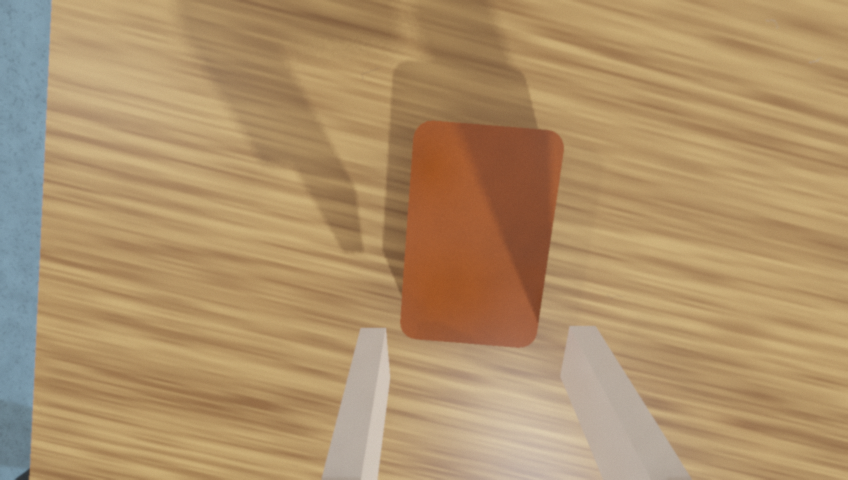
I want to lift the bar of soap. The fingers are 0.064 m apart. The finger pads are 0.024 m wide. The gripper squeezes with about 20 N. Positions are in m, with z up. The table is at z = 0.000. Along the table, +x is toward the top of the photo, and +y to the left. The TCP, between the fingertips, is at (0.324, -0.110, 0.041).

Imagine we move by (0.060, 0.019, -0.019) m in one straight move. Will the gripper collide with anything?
Yes.

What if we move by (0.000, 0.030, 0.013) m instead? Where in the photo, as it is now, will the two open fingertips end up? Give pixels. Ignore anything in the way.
(294, 370) and (487, 369)

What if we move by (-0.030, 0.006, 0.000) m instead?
(373, 424) and (541, 423)
